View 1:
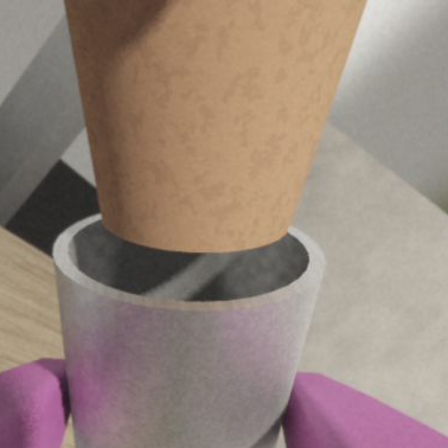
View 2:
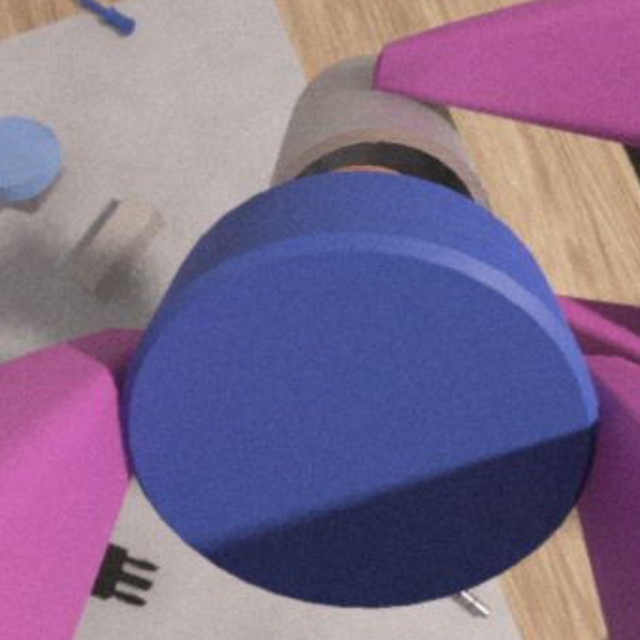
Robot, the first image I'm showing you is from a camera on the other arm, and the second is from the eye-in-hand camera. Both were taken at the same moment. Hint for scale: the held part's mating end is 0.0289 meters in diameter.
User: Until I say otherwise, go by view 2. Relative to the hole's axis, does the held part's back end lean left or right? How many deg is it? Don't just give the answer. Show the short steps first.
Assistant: Tip at (360, 248)
30 mm back along its center line: (355, 369)
If it were straight, that would be at (362, 370)
The difference has a component of 6.5 px left
At about 9.93 px/mm, that's 6.5 / 9.93 = 0.7 mm
Its back end leans asin(0.7 / 30) = 1° that way, so its tip points right
So: 1° left

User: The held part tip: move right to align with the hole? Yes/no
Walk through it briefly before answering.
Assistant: Tip at (360, 248), hole at (374, 247)
Gap along the axis ≈ 2.7 mm
Pushed straight in, it lands at (360, 240)
Its miss has a component of 13.3 px left
Scale that way ≈ 7.15 px/mm
Offset = 13.3 / 7.15 = 1.9 mm
So: Yes

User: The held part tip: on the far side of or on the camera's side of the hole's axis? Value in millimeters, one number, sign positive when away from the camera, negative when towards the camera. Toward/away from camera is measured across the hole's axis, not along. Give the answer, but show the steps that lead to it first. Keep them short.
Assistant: View 2: tip at (360, 248), hole at (374, 247)
View 1: tip at (193, 218), hole at (186, 244)
Let g be the gap along the axis, d the offset away from view 2's camera, and s the offset to the right in view 2
s ≈ -1.9 mm
In view 2 it looks 0.0 mm out along the axis: 0.41 g + 0.91 d + 0.02 s = 0.0
In view 1 it looks 3.3 mm out along the axis: 0.93 g - 0.08 d - 0.36 s = 3.3
Solving: g = 2.7 mm, d = -1.2 mm
So: -1.2

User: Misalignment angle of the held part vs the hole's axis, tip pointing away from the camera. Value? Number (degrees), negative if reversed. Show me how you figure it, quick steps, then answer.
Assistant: Tip at (360, 248)
30 mm back along its center line: (355, 369)
If it were straight, that would be at (362, 370)
The difference has a component of 0.6 px towards the camera
At about 8.24 px/mm, that's 0.6 / 8.24 = 0.1 mm
Its back end leans asin(0.1 / 30) = 0° that way
So: 0
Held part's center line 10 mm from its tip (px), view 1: (200, 129)
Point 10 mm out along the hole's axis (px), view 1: (192, 159)
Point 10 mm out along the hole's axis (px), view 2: (376, 278)
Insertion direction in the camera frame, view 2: [0.06, -0.52, 0.85]
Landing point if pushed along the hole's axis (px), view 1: (192, 239)
